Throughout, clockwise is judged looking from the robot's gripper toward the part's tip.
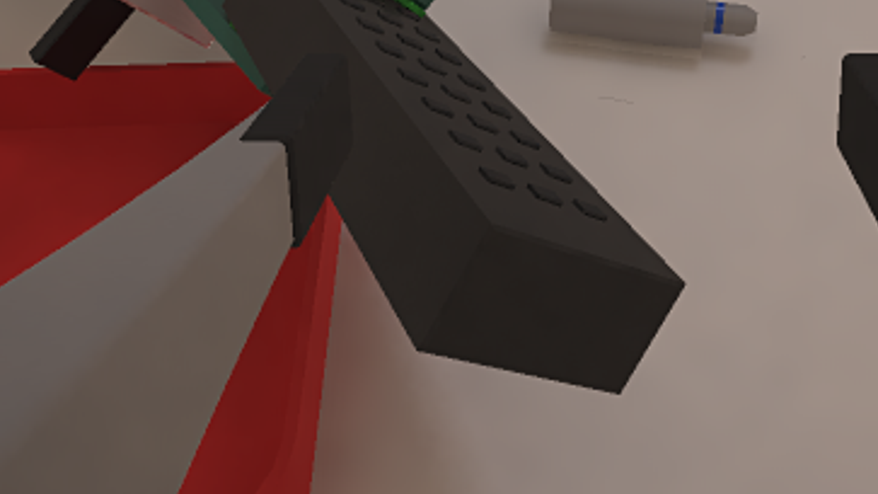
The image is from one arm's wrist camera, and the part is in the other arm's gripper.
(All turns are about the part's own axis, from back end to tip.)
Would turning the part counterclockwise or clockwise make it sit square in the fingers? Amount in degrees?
Counterclockwise, 13°
